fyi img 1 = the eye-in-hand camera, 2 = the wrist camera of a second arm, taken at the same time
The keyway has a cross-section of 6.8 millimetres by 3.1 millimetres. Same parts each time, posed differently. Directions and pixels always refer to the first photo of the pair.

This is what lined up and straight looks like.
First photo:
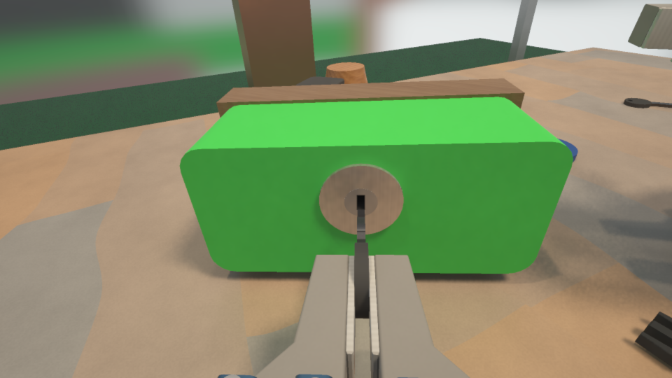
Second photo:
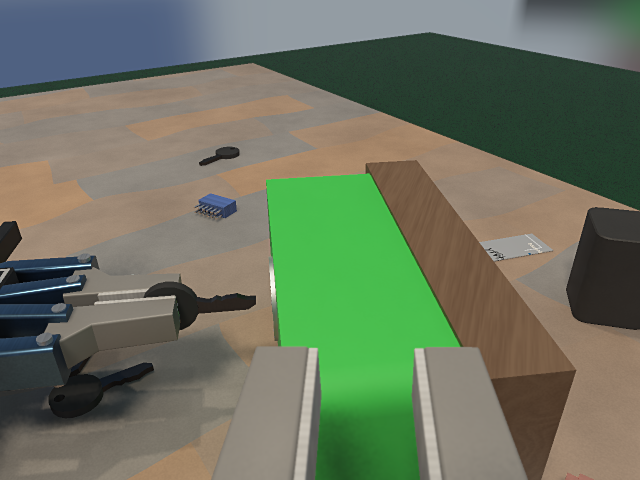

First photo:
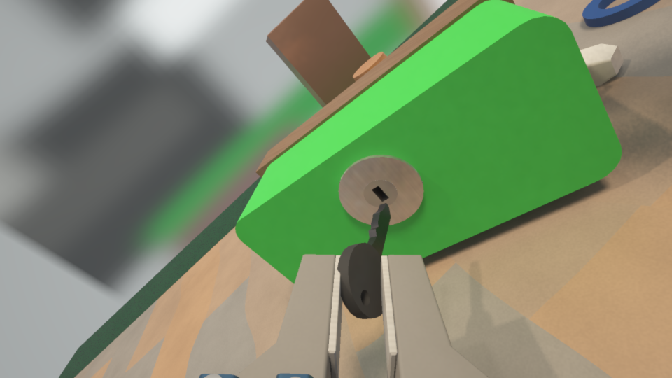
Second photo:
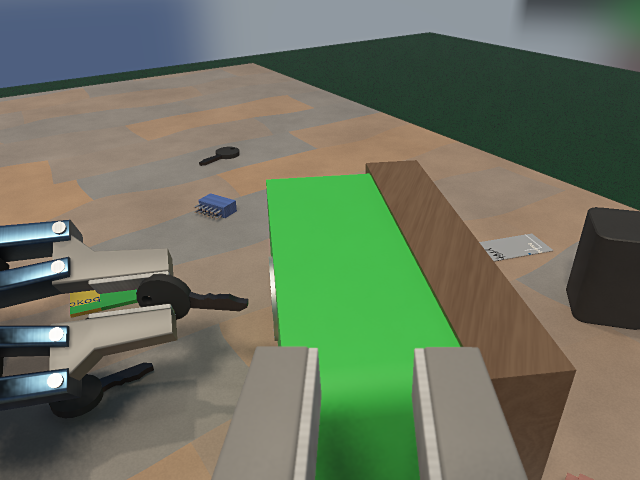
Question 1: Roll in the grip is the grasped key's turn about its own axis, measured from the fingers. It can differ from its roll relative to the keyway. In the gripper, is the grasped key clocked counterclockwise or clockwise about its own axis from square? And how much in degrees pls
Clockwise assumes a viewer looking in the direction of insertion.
Counterclockwise, 32°
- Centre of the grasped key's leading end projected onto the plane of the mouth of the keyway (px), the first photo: (384, 191)
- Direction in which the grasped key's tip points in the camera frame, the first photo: [0.28, -0.63, 0.73]
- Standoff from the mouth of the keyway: 9 mm

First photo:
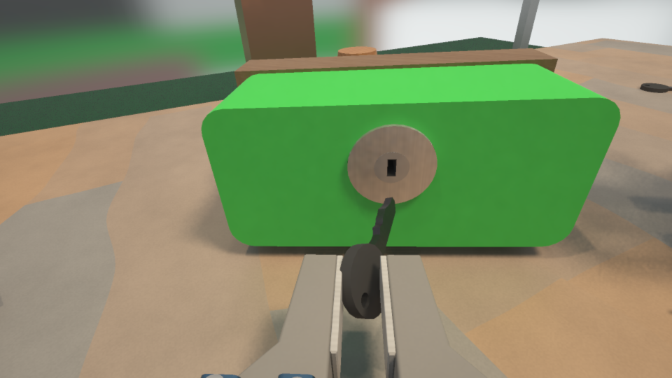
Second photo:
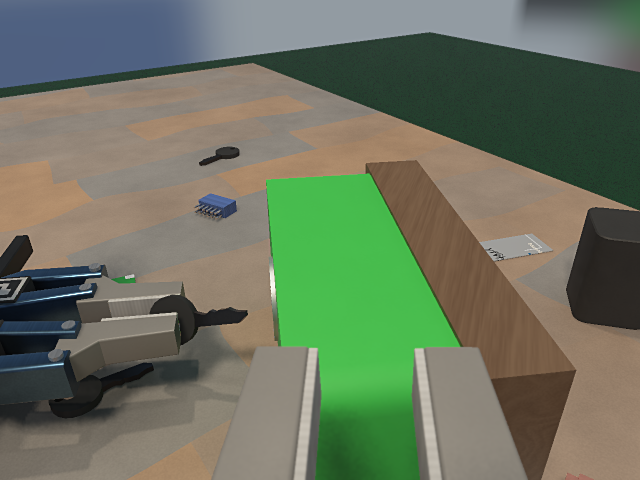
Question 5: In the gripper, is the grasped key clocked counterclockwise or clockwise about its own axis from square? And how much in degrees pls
Counterclockwise, 29°
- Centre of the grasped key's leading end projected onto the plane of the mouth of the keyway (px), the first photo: (387, 184)
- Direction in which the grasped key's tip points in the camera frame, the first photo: [0.33, -0.70, 0.63]
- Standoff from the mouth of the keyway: 10 mm

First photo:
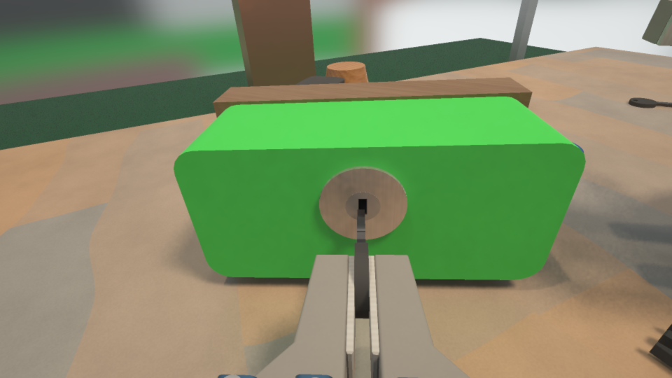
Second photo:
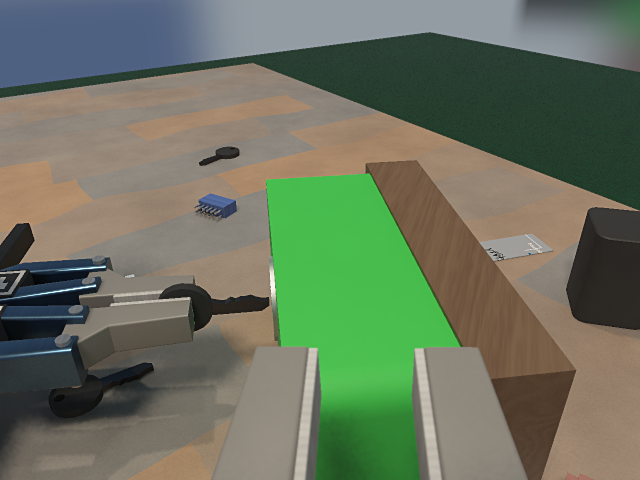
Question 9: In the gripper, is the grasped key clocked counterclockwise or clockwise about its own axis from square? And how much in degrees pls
0°
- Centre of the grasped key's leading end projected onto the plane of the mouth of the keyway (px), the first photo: (361, 210)
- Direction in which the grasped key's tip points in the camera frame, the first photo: [0.06, -0.54, 0.84]
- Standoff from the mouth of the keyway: 1 mm

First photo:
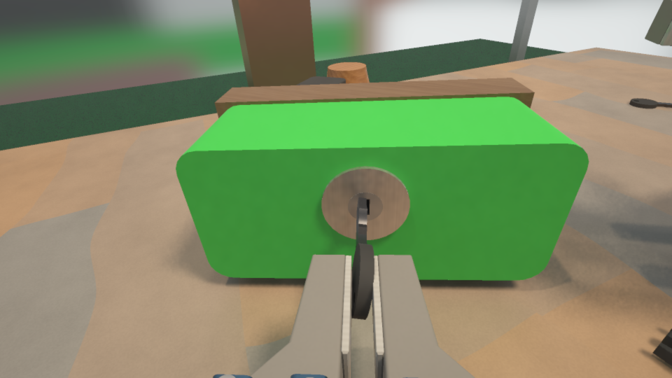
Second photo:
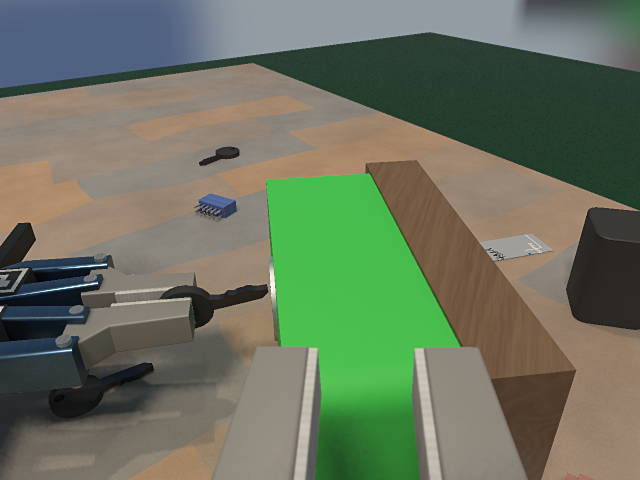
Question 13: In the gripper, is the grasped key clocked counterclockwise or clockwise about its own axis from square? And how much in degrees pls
Clockwise, 10°
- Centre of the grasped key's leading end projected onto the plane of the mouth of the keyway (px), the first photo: (362, 197)
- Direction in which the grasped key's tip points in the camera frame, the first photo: [0.07, -0.70, 0.71]
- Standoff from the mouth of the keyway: 1 mm

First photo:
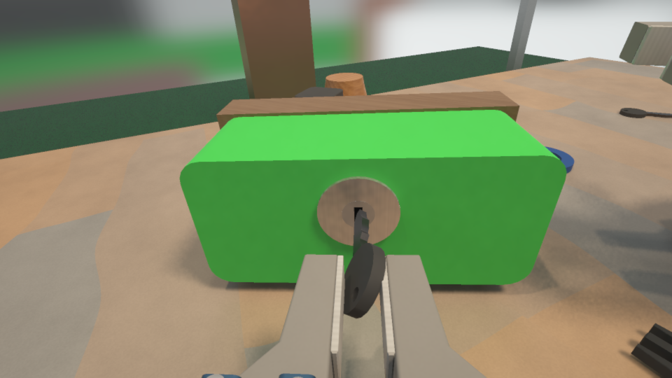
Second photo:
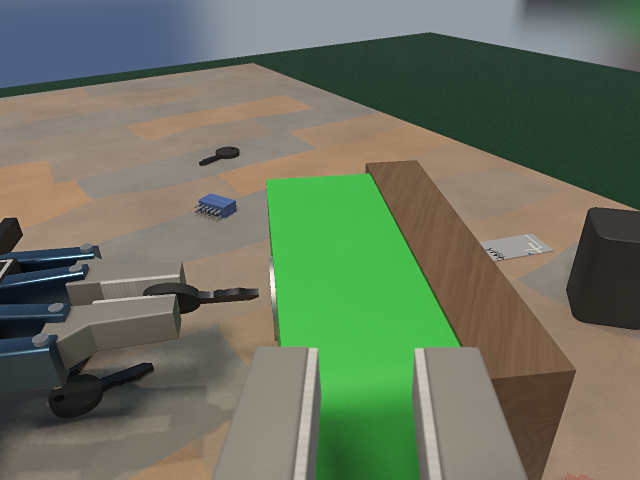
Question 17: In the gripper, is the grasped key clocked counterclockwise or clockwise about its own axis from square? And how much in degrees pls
Clockwise, 29°
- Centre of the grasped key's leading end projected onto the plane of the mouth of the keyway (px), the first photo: (361, 205)
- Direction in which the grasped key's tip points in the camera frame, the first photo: [0.07, -0.53, 0.84]
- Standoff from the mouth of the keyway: 4 mm
